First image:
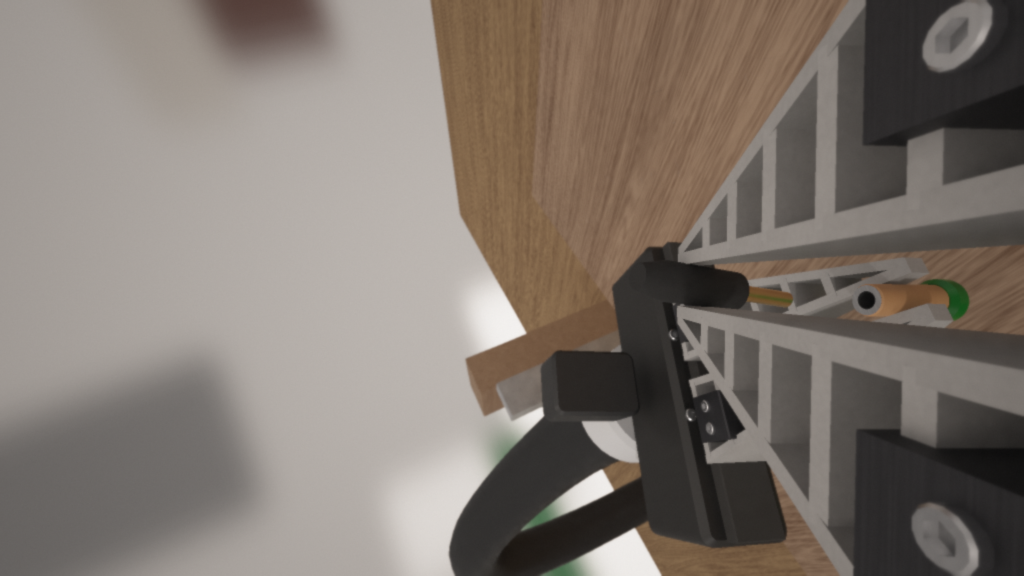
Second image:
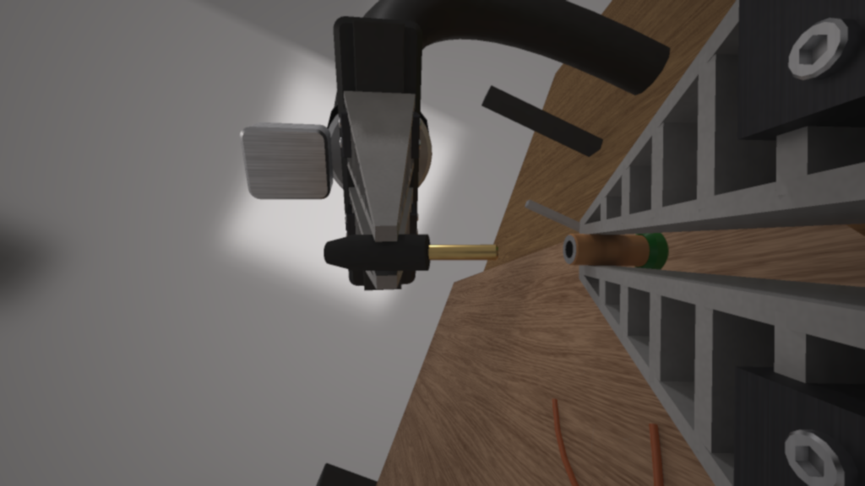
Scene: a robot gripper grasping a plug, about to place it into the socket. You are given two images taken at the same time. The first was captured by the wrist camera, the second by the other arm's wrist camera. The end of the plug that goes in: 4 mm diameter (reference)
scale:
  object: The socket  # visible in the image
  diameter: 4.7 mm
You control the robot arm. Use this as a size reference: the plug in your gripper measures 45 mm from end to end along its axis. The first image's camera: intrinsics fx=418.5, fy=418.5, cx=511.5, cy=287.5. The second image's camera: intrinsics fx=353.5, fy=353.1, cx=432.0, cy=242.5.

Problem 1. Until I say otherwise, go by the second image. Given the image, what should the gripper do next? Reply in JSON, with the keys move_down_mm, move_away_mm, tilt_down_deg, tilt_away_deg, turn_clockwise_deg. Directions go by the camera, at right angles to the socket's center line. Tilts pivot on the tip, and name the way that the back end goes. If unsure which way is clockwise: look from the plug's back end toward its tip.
{"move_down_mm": -1.1, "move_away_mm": 2.9, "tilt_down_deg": -1, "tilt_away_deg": -13, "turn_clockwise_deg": 0}
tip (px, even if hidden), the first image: (787, 300)
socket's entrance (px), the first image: (866, 300)
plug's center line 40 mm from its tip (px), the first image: (657, 279)
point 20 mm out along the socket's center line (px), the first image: (795, 299)
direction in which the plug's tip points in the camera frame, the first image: [0.94, 0.12, 0.31]
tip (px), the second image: (498, 252)
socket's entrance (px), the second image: (569, 249)
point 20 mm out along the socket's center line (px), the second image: (494, 247)
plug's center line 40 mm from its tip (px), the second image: (347, 252)
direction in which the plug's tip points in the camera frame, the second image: [0.99, -0.01, -0.16]
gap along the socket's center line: 20 mm
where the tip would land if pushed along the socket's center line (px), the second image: (574, 253)
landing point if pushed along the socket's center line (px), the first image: (855, 300)
